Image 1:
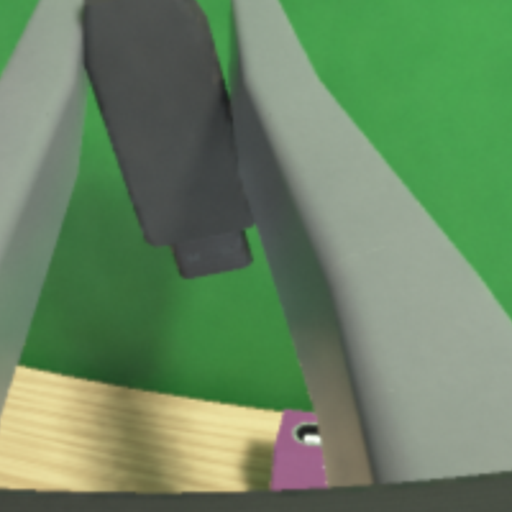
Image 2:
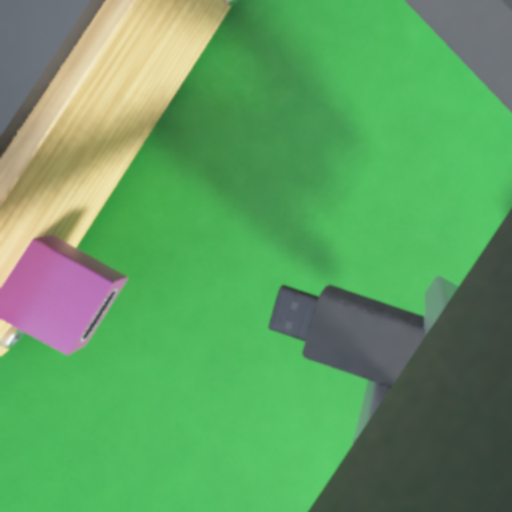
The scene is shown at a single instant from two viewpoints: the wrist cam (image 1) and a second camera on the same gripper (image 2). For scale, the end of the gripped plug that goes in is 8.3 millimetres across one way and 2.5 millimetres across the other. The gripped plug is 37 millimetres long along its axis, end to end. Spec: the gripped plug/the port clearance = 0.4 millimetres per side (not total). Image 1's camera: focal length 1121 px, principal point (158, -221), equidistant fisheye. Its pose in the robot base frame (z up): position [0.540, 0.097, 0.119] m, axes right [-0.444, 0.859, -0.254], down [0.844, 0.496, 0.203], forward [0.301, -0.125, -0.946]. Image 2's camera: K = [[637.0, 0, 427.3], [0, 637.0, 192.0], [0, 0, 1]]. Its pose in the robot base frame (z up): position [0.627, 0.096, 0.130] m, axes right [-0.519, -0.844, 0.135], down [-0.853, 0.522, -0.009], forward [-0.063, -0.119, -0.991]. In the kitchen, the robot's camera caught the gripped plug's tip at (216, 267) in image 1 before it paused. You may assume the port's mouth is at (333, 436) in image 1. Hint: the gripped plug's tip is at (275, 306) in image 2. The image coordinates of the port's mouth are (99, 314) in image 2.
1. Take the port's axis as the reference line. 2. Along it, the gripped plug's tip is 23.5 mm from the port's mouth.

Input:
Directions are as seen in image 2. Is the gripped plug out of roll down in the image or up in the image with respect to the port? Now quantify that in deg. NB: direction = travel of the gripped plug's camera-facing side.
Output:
down, 15°
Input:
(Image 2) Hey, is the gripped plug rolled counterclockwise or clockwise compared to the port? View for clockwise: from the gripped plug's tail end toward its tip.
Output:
counterclockwise
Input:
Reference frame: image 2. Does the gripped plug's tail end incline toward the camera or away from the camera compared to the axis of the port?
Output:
toward
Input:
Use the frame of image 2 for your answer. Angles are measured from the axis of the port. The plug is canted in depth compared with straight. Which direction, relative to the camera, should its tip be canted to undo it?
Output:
Toward the camera
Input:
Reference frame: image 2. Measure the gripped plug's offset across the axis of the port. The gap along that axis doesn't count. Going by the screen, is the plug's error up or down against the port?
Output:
The error is up on the screen.
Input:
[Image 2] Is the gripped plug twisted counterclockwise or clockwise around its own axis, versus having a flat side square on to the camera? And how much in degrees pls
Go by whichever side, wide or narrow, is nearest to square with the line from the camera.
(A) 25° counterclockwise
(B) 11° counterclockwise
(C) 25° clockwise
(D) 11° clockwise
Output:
A
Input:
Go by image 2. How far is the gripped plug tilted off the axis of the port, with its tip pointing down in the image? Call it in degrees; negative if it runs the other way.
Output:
+10
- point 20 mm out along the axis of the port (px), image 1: (348, 312)
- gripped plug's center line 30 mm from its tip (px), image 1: (148, 47)
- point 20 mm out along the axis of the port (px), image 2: (208, 374)
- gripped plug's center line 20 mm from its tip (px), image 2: (387, 344)
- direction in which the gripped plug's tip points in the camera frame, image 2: [-0.95, -0.32, 0.03]
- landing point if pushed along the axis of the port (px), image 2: (150, 235)
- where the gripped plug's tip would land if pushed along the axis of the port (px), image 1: (211, 416)
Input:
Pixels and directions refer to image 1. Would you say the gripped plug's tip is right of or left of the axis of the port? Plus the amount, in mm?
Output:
left, 14.7 mm
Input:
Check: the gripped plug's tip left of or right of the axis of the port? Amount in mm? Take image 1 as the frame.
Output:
left, 14.7 mm
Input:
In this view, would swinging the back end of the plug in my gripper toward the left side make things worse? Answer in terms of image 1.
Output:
Yes
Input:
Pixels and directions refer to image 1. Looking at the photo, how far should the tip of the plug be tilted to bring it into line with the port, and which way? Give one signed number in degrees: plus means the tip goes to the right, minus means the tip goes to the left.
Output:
-13°
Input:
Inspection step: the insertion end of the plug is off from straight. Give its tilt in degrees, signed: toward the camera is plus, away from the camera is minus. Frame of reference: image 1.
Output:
-8°
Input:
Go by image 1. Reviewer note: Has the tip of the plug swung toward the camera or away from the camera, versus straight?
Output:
The tip has swung 8° away from the camera.
